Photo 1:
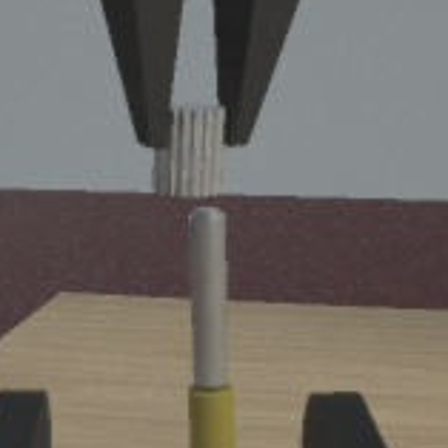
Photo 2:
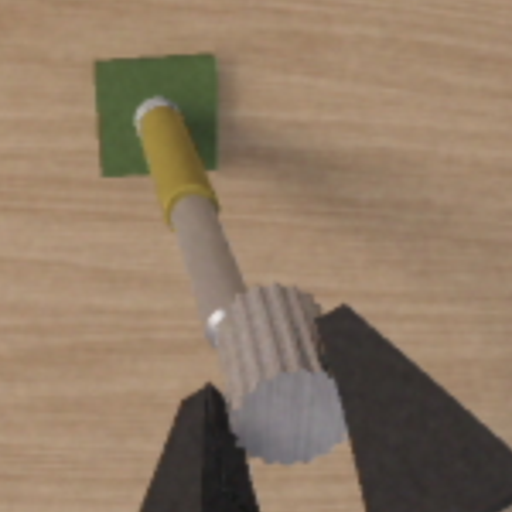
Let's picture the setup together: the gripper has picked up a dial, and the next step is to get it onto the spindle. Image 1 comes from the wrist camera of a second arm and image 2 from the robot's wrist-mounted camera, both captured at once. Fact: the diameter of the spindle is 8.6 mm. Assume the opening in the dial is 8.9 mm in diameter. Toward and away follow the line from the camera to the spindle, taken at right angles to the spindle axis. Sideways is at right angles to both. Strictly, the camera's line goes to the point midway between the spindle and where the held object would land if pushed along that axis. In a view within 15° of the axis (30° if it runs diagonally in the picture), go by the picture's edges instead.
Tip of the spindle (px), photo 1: (206, 209)
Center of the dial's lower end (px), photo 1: (186, 191)
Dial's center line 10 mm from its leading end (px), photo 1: (188, 148)
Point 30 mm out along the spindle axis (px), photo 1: (203, 83)
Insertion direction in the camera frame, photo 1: [0.03, 0.98, 0.22]
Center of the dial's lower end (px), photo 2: (270, 330)
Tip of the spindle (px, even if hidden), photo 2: (235, 335)
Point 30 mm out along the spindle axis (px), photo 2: (279, 466)
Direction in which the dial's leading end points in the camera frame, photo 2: [0.01, -0.49, 0.87]
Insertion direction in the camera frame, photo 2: [-0.06, -0.45, 0.89]
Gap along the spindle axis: 5.2 mm
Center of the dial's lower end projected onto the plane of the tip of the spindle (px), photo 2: (262, 311)
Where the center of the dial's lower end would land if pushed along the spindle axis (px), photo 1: (187, 212)
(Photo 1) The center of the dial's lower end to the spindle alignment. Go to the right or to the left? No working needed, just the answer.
Right
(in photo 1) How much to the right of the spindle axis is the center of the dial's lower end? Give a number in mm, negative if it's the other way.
-4.5
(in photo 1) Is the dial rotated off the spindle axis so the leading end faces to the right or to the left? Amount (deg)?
4 degrees left
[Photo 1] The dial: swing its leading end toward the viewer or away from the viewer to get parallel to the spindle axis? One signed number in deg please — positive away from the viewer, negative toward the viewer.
2
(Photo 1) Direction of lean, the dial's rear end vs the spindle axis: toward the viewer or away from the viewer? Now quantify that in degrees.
2 degrees away
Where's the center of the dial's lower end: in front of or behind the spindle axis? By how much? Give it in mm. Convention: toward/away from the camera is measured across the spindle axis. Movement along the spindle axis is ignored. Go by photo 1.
3.2 mm in front
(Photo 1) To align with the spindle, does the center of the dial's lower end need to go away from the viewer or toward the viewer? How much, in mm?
3.2 mm away
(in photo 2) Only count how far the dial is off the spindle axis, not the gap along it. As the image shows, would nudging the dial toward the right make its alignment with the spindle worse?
Yes
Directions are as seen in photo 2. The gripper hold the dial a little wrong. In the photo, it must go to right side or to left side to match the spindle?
Left side
